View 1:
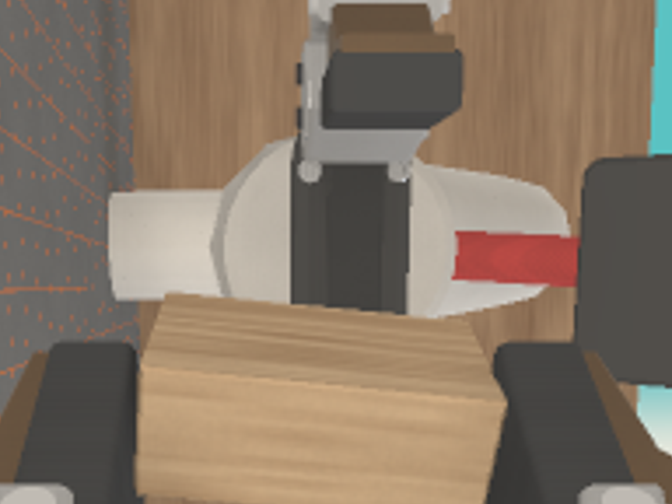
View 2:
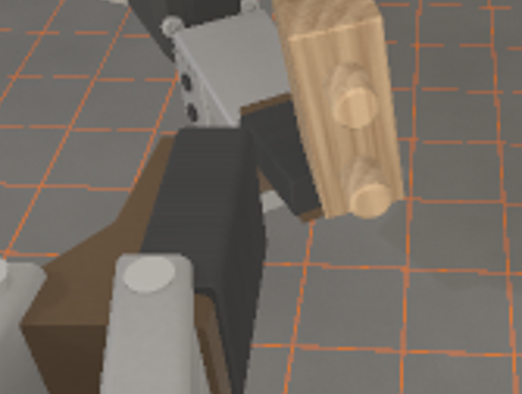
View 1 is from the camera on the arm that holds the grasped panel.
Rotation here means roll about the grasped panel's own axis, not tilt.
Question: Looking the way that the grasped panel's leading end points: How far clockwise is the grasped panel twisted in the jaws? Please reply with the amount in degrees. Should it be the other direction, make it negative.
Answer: 5.6
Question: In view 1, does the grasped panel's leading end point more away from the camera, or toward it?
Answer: away
